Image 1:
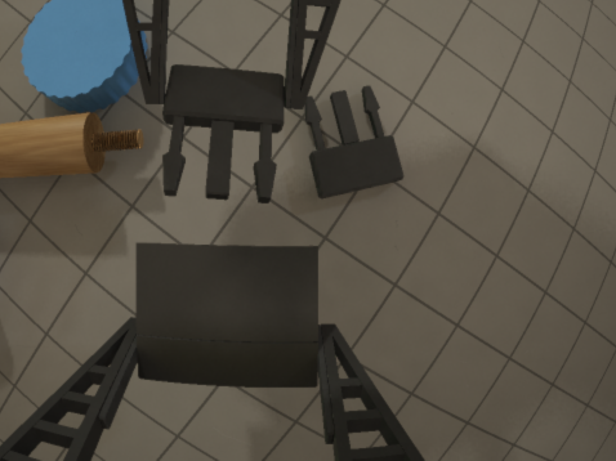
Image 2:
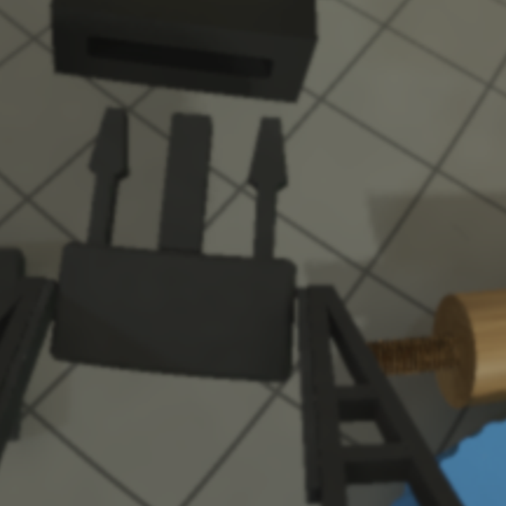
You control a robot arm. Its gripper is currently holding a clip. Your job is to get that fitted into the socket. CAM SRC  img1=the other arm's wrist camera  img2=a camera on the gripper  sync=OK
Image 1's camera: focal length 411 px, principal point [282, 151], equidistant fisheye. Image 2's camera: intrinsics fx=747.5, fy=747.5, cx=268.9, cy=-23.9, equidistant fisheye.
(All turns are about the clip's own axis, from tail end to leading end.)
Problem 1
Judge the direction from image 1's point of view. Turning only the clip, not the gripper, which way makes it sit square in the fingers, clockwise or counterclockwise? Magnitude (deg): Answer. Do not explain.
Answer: Counterclockwise, 1°
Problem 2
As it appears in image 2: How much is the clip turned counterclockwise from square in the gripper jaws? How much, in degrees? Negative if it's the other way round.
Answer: 1
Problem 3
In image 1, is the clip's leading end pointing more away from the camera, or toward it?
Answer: Toward
